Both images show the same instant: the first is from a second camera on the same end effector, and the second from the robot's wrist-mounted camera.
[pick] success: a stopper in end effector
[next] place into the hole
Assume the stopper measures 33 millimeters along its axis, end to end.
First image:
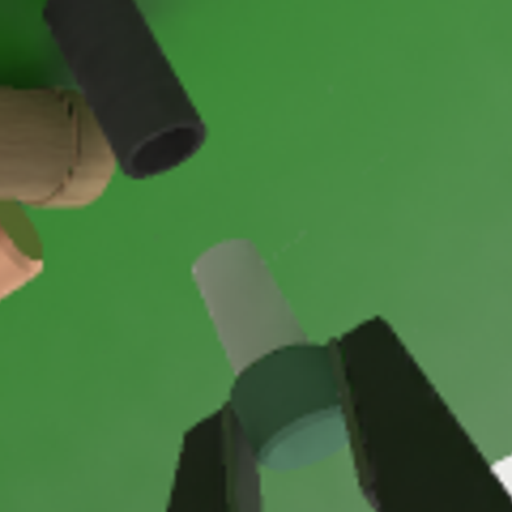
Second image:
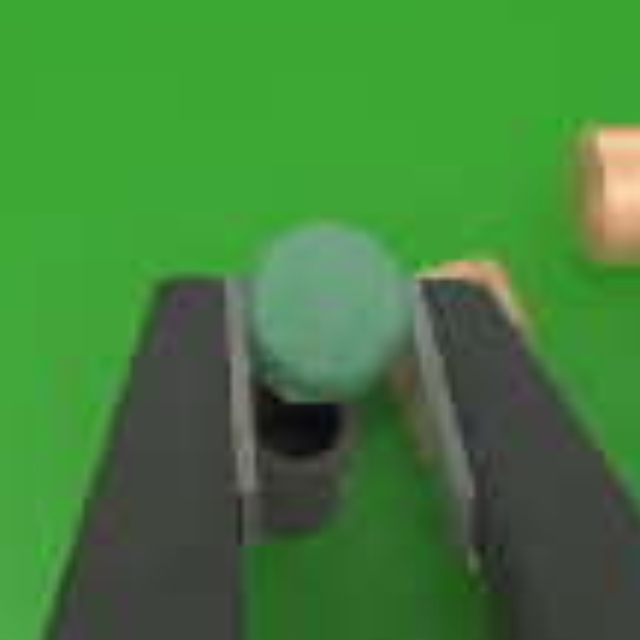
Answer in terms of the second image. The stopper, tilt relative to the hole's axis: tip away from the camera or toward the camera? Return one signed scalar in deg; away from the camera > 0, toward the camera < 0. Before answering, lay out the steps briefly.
Tip at (306,357)
30 mm back along its center line: (325,307)
If it were straight, that would be at (322,265)
The difference has a component of 39.9 px toward the camera
At about 9.03 px/mm, that's 39.9 / 9.03 = 4.4 mm
Its back end leans asin(4.4 / 30) = 8° that way, so its tip points away from the camera
Final answer: 8
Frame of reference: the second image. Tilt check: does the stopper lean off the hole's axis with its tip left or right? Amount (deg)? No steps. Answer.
2° left
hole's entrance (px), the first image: (164,150)
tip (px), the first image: (223,259)
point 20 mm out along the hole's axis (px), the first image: (218,249)
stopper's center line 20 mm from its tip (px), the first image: (276,365)
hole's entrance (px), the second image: (296,412)
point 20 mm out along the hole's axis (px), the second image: (305,362)
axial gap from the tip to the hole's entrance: 22.0 mm
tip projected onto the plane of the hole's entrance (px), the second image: (296,412)
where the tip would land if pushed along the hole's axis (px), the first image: (164,150)
